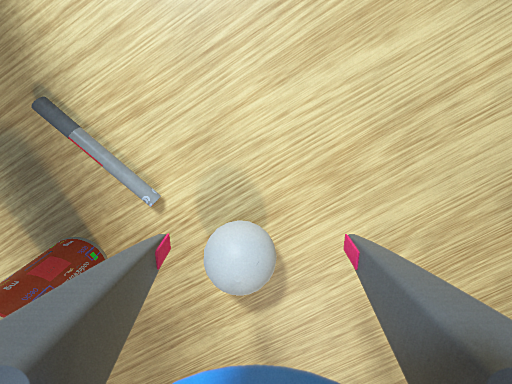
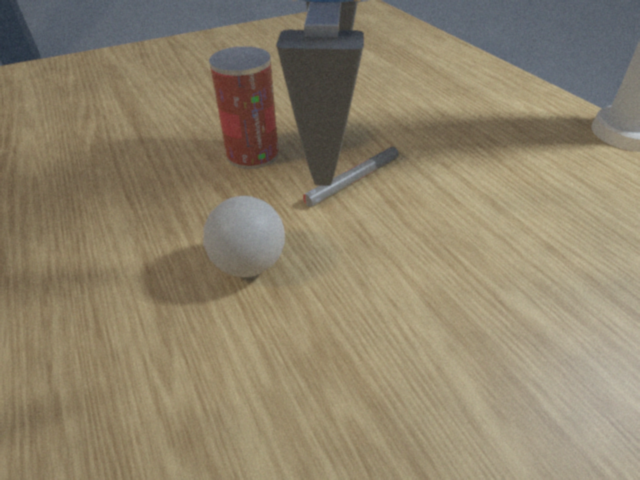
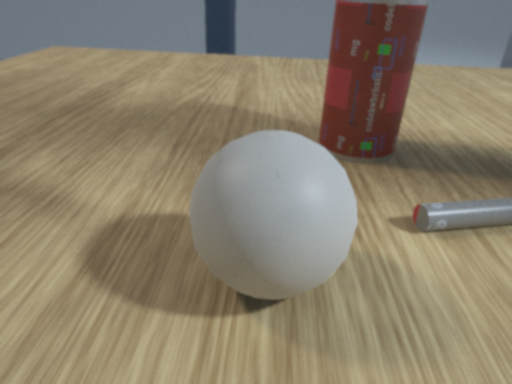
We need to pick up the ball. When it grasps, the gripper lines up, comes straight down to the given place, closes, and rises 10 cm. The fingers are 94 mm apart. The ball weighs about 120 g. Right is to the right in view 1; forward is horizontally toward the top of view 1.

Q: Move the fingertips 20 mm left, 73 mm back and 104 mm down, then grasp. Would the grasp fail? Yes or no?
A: No

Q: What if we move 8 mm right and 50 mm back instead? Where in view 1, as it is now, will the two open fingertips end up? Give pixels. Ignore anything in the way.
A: (191, 315) and (349, 316)

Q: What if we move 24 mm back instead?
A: (174, 279) and (339, 279)

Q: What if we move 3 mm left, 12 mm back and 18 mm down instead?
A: (175, 245) and (327, 245)

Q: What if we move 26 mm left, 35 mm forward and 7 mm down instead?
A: (117, 174) and (296, 174)

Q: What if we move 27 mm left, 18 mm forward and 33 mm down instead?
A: (140, 190) and (288, 190)

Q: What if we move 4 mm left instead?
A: (163, 241) and (336, 241)

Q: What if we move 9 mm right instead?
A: (187, 241) and (360, 241)

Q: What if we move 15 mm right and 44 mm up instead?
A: (175, 294) and (416, 295)
